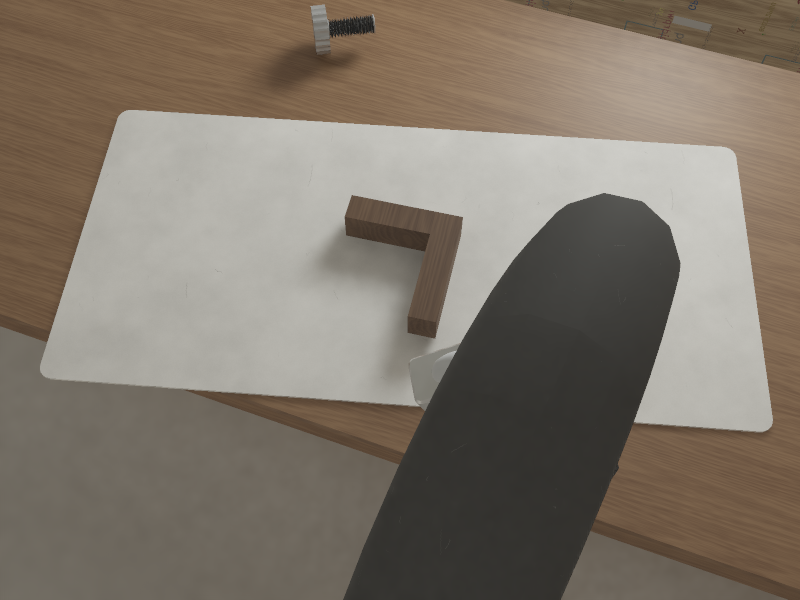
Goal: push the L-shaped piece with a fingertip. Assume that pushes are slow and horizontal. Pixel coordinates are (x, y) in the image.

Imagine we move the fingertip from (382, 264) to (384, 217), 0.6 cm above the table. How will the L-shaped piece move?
It slides, and turns clockwise by about 25° (seen from above).
